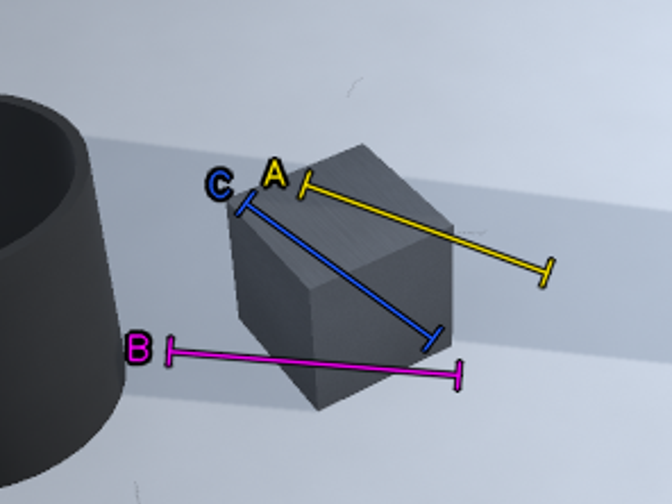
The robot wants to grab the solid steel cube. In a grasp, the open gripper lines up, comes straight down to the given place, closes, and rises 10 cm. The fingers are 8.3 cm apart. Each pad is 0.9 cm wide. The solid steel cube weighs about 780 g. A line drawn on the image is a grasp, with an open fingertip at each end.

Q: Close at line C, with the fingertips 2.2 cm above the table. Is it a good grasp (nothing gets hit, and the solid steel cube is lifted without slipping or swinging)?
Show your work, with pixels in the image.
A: Open fingertips: (245, 203) and (432, 338)
Way in: clear.
The fingers overlap it by 2.4 cm from their tips.
Width at the pads: 4.7 cm
Once gripped, the pads press on it about 5° from head-on.
Weight: about 780 g
Center of mass: (341, 273), 0.2 cm horizontally from the middle of where it's gripped
The pads can hold that.
Answer: Yes
